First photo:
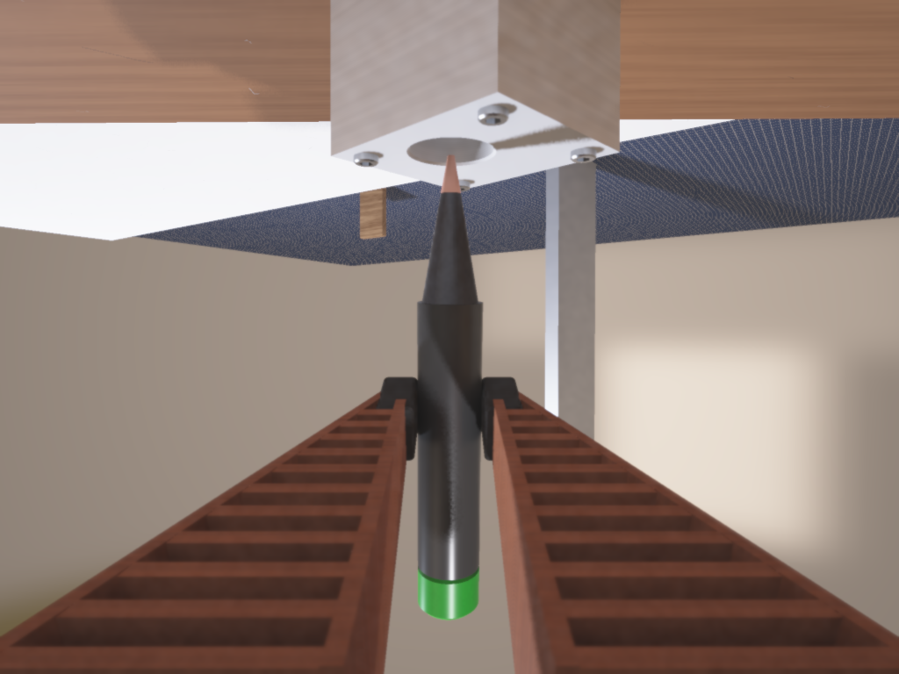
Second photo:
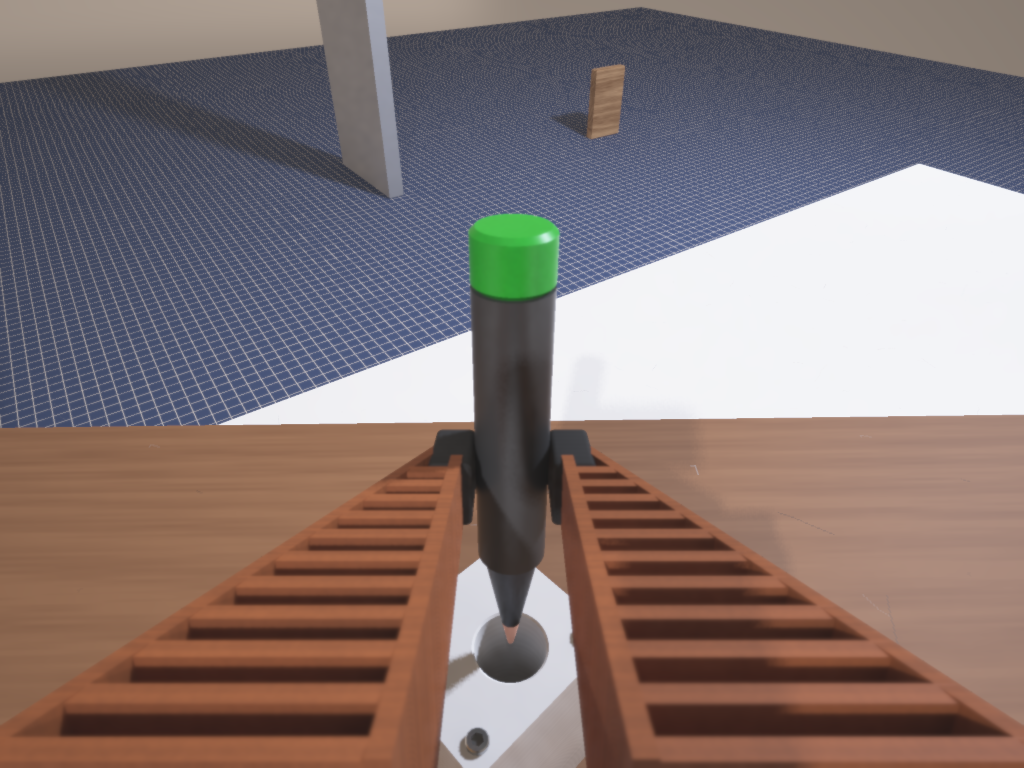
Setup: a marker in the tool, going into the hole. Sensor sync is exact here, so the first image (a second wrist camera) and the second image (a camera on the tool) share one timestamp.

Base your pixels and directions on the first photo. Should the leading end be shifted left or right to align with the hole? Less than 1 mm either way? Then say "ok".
ok
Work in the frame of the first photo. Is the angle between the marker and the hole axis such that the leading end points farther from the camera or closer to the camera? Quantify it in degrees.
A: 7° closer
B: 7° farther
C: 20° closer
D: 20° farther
A
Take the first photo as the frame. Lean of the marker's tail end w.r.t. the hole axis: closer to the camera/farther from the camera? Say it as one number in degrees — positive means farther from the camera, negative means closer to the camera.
+7
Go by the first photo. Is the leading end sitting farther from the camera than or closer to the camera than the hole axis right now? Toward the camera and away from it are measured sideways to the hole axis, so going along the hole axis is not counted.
Farther
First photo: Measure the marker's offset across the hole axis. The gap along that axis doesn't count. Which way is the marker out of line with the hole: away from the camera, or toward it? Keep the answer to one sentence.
It is out of line away from the camera.
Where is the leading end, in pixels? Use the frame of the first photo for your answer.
(451, 155)
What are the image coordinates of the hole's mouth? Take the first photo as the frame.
(451, 152)
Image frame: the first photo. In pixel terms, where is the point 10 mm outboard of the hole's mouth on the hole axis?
(451, 199)
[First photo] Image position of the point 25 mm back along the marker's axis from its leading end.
(450, 271)
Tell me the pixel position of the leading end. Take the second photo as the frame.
(510, 640)
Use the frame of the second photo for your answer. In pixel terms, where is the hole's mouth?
(510, 645)
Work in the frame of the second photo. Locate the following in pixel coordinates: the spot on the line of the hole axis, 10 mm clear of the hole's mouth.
(510, 623)
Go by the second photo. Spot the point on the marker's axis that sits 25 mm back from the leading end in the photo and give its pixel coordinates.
(511, 570)
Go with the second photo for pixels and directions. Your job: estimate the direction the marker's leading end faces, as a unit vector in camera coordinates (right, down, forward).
[-0.01, 0.85, 0.52]
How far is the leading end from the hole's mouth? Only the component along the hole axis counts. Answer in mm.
0.2 mm
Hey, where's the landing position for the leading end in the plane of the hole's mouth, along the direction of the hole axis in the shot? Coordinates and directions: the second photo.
(510, 641)
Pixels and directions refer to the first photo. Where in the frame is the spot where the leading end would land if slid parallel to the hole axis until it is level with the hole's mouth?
(451, 154)
